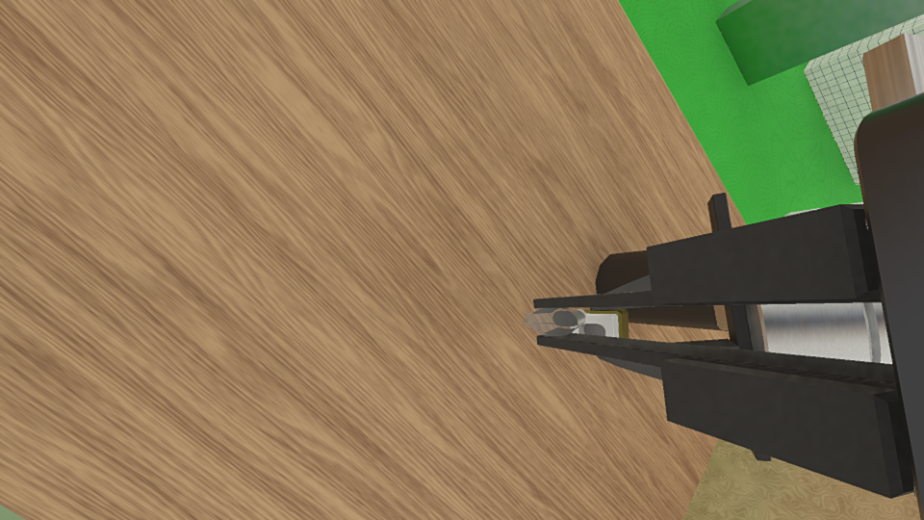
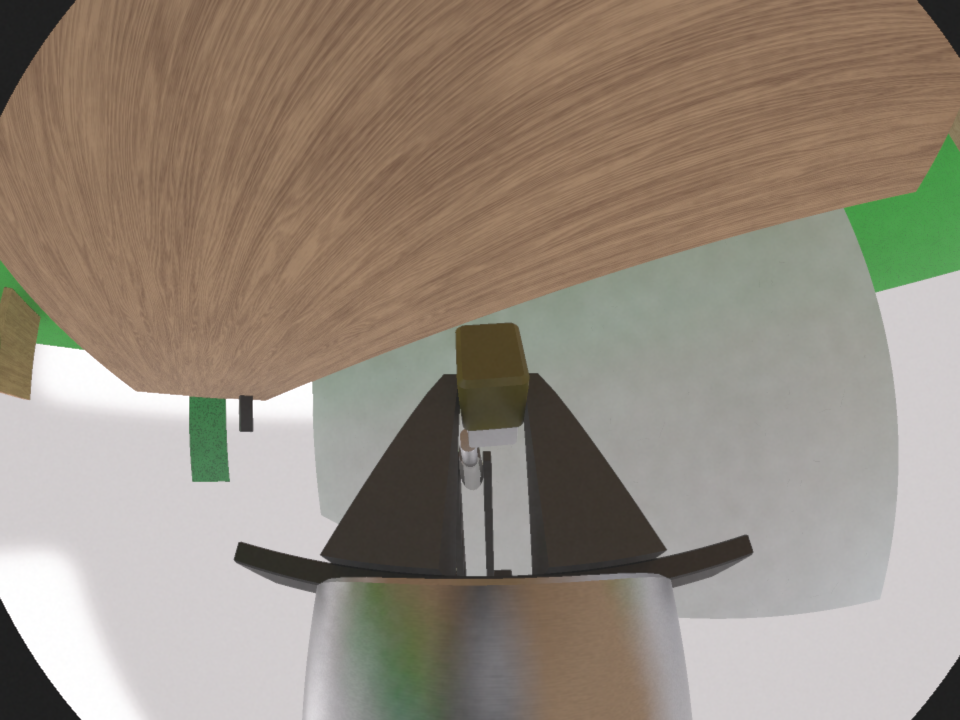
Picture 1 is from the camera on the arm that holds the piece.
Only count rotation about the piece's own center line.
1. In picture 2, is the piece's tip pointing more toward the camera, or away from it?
Toward

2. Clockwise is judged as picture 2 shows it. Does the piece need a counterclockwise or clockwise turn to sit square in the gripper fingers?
Clockwise

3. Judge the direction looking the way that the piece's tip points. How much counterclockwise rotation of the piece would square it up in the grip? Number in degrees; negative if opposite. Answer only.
3.7
